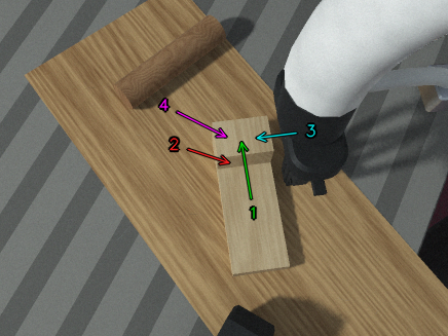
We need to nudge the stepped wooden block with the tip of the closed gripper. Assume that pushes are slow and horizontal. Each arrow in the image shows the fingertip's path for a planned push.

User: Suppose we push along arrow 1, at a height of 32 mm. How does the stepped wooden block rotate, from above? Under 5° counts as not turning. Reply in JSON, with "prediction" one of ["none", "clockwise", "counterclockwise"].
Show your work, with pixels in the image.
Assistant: The push goes from (251, 198) to (241, 142).
In the image, it goes mostly up.
The center of mass is at (246, 178). Projected to the push's height, it's at (247, 173).
The push's line passes through the center of mass.
Pushing up, through the center of mass, slides it with almost no turn.
Answer: {"prediction": "none"}
